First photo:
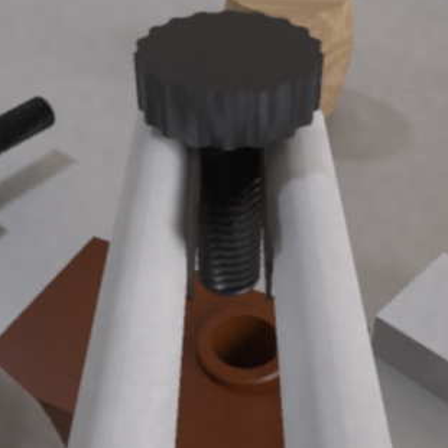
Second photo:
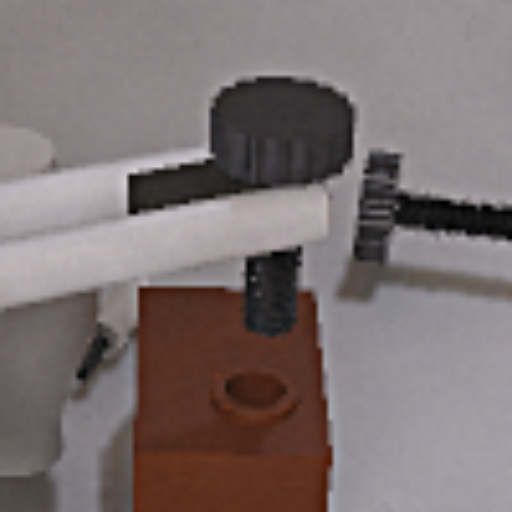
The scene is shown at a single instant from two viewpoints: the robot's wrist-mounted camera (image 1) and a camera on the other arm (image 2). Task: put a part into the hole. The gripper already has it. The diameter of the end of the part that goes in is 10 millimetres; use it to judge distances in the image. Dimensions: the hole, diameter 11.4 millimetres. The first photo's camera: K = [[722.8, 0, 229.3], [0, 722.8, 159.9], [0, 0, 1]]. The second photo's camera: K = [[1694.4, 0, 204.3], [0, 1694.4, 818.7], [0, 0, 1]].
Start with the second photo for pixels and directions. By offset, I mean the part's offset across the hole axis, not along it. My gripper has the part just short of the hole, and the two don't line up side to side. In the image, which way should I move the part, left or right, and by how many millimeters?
Left, 2 mm
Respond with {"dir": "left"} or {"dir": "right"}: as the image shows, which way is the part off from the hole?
{"dir": "right"}
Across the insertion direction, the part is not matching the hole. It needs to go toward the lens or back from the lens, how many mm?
Toward the lens, 4 mm.
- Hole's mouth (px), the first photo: (245, 341)
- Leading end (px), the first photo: (229, 275)
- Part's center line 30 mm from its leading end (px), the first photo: (228, 112)
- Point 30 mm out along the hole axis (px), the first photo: (248, 194)
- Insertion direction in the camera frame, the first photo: [0.00, 0.82, 0.57]
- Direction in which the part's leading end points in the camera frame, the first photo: [0.00, 0.82, 0.57]
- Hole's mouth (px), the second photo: (255, 388)
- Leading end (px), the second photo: (268, 323)
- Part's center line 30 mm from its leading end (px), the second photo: (279, 163)
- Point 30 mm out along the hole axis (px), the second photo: (264, 237)
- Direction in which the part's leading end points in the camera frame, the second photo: [-0.03, 0.67, 0.74]
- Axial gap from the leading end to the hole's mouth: 11 mm
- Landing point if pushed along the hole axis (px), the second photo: (264, 377)
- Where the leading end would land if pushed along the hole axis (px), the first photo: (229, 325)
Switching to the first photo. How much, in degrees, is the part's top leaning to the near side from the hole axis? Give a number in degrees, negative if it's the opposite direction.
0
